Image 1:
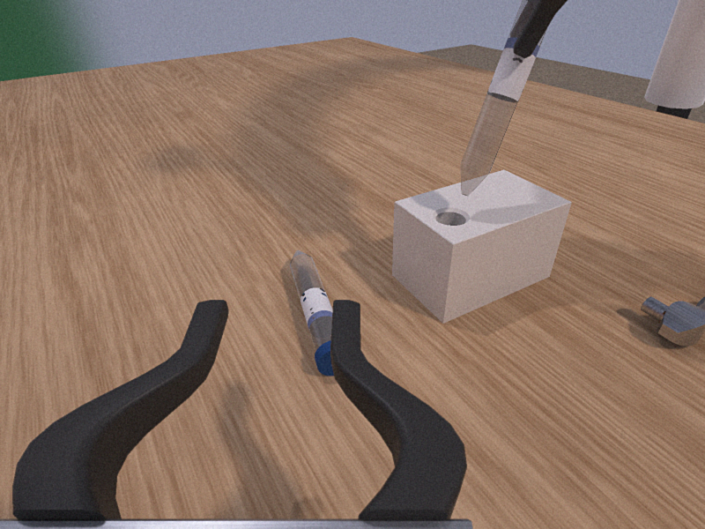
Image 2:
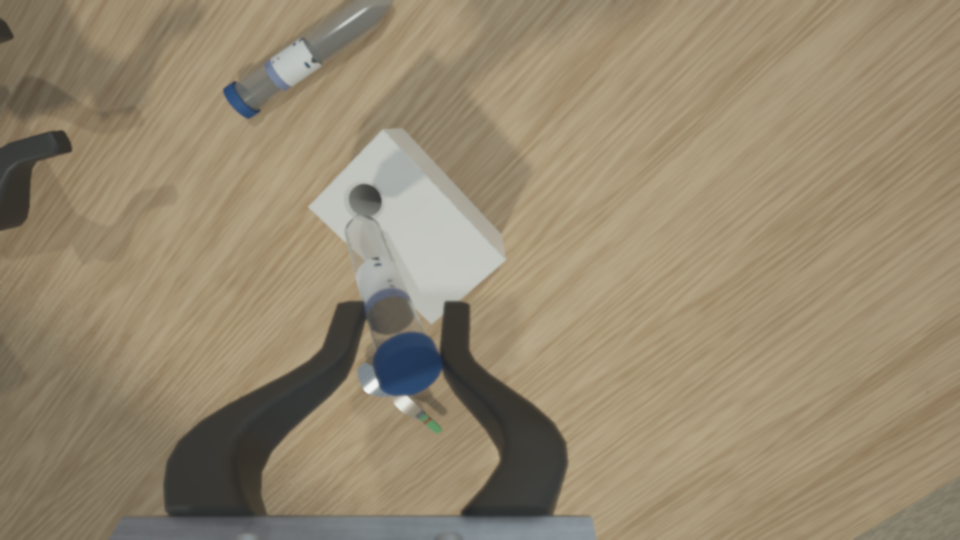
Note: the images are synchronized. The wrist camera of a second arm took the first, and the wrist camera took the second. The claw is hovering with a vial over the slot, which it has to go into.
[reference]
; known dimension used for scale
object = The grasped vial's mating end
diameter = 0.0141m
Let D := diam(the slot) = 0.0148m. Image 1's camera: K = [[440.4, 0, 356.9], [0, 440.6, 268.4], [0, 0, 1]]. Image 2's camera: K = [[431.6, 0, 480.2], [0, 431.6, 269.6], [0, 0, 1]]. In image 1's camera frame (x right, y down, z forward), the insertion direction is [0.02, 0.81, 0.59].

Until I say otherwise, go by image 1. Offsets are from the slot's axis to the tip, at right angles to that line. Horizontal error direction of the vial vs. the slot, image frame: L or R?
R
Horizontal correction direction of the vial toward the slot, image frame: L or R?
L
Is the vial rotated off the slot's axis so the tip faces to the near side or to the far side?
near side
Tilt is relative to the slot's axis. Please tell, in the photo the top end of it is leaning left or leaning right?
right
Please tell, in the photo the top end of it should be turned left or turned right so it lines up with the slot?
left
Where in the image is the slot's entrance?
[451, 216]
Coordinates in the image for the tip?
[464, 194]
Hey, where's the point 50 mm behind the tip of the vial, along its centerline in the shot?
[506, 86]
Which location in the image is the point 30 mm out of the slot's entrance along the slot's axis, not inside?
[457, 158]
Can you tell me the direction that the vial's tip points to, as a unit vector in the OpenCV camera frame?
[-0.30, 0.91, 0.30]
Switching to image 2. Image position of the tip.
[358, 218]
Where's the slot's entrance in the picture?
[364, 201]
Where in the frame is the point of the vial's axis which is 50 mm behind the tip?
[380, 283]
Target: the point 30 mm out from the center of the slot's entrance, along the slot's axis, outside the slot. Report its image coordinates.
[343, 214]
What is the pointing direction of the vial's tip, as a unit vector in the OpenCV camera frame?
[-0.36, -0.52, 0.78]
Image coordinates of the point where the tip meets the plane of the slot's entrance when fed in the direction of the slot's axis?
[365, 212]
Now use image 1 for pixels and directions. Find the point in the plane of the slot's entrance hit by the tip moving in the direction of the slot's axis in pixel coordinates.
[461, 217]
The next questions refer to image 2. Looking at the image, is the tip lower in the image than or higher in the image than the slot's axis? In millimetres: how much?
lower, 5.1 mm
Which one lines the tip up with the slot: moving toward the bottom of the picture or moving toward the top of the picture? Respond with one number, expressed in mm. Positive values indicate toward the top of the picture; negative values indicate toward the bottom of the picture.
5.1
